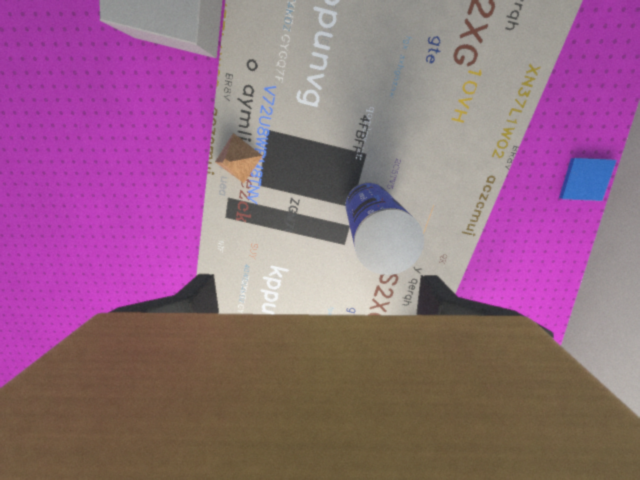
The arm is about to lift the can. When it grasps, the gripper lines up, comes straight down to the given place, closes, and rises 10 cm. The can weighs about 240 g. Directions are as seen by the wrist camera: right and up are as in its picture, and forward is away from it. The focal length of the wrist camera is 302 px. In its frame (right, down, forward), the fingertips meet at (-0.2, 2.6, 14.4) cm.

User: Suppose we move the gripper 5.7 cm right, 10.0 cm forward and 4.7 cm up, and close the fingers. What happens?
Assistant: It's held firmly, and lifts cleanly.

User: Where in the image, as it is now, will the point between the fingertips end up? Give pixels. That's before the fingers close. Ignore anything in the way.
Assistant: (388, 214)

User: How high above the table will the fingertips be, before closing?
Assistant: 11.4 cm
